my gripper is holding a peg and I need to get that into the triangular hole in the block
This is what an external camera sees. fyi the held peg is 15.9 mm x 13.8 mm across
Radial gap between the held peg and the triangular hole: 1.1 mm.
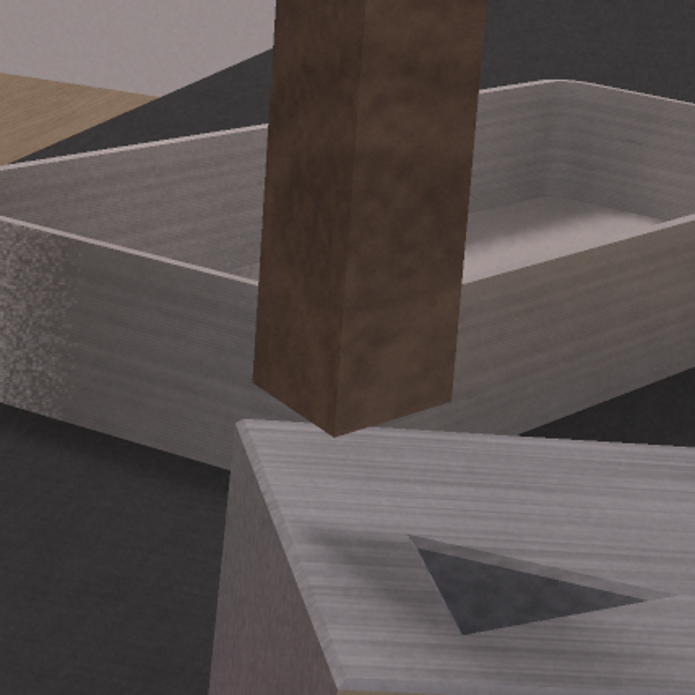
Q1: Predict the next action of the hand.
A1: Swing the peg's back end 2° right, pivoting on its tip. Twist it 16° clockwise, as seen from its back end. Shift the peg 14 mm right and 12 mm toward the camera. Then guide it straight in.
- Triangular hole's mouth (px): (514, 586)
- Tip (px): (346, 406)
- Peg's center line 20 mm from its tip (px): (365, 149)
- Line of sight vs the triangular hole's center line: 71°
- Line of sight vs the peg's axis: 75°
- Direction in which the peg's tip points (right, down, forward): [-0.07, 0.94, 0.34]
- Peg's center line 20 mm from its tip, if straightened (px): (375, 150)
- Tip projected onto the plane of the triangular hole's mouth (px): (333, 515)
